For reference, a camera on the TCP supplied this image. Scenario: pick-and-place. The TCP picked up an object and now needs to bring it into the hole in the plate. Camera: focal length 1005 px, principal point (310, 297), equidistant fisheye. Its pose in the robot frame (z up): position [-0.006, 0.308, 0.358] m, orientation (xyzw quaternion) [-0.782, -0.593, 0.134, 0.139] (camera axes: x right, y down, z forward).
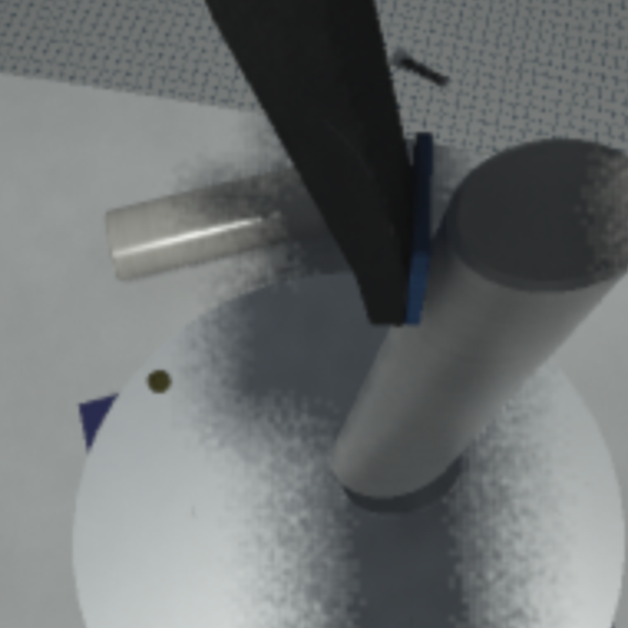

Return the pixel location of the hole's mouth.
(402, 470)
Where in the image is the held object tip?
(395, 449)
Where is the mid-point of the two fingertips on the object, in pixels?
(528, 275)
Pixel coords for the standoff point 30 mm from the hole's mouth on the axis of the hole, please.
(407, 444)
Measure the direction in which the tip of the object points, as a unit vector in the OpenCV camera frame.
[-0.11, 0.40, 0.91]
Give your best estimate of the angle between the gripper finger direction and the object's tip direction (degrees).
9°
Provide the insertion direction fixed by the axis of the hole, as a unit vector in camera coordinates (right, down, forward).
[0.05, 0.38, 0.93]
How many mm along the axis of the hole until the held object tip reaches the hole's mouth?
Unclear when looking along the axis: roughly 15 to 44 mm. A look from the side would help.
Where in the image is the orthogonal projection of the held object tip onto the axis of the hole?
(406, 446)
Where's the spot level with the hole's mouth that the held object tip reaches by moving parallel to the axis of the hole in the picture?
(391, 473)
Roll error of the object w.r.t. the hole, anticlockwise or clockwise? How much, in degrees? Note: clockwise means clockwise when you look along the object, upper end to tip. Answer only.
anticlockwise, 7°
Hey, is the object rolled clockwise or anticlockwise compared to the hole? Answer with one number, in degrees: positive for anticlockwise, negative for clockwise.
7
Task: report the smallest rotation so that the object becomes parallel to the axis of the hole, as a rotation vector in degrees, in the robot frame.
[9, -1, 0]
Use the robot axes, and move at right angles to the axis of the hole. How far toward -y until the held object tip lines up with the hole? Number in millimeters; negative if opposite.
-3.0
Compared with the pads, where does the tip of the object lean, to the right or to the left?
left
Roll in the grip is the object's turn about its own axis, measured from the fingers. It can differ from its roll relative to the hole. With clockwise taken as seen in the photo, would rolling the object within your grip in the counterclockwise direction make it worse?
Yes
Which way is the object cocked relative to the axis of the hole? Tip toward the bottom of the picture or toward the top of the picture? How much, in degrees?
down, 2°
